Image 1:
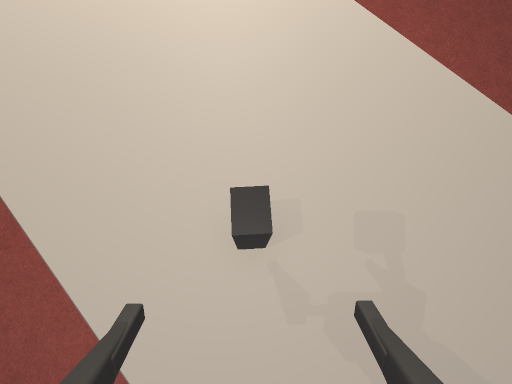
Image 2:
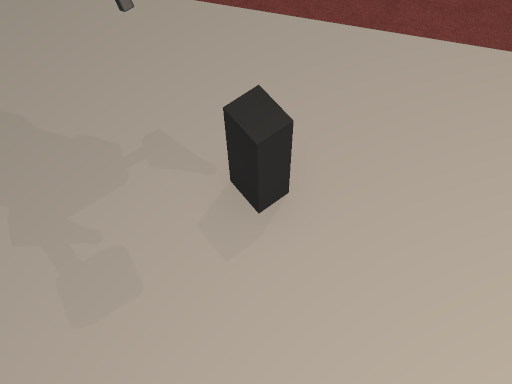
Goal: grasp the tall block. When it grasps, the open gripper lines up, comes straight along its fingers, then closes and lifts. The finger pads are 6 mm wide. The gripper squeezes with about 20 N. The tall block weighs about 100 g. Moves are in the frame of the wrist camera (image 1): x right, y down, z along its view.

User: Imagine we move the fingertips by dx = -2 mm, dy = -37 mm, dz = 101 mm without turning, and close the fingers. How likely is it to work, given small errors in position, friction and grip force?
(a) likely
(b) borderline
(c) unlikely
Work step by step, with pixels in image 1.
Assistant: Open fingertips: [194, 208] and [306, 208]
Their height above the table: 89 mm
Way in: clear.
The fingers overlap it by 17 mm from their tips.
Width at the pads: 30 mm
Once gripped, the pads press on it head-on.
Weight: about 100 g
Center of mass: [250, 223]
The pads can hold that.
Answer: a

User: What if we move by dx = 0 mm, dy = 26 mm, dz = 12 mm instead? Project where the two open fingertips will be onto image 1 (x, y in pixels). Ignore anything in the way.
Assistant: [155, 355] and [345, 352]

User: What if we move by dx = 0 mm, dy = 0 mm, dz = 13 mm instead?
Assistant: [155, 299] and [344, 296]

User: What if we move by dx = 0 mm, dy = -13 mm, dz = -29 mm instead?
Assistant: [107, 309] and [386, 305]

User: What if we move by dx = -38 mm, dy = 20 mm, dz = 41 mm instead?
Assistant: [108, 314] and [263, 312]
